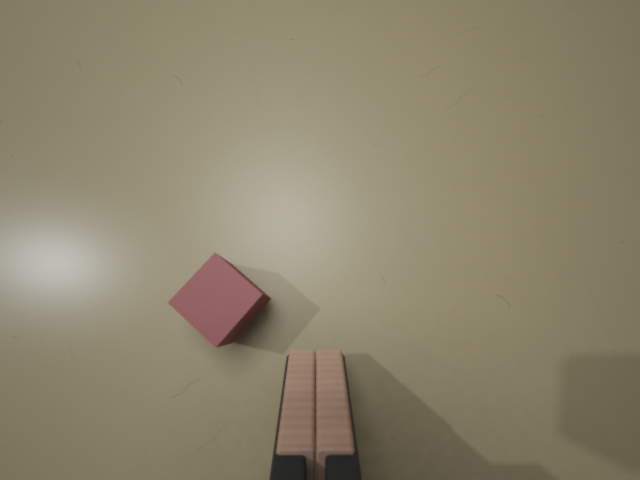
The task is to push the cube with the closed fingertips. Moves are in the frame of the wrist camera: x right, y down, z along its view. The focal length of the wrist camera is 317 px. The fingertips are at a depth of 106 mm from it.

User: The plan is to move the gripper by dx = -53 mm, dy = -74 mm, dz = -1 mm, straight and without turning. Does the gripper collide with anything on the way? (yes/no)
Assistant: yes

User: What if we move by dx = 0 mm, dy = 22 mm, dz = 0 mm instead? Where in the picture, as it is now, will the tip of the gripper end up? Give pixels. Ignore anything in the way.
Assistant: [315, 446]
